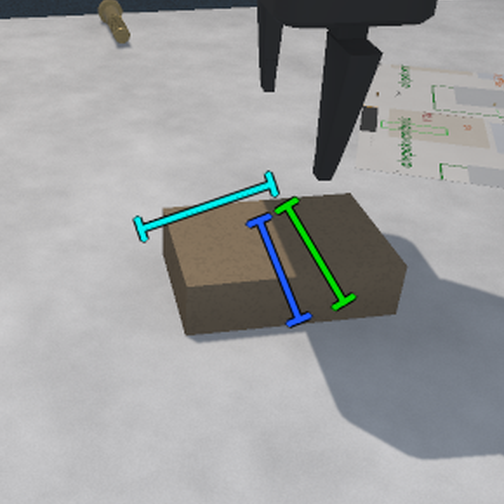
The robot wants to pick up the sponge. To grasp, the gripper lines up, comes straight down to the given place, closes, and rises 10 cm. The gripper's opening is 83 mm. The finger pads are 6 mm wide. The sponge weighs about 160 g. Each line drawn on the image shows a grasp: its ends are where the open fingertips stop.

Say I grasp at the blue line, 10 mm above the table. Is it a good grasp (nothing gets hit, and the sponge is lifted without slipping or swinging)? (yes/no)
yes
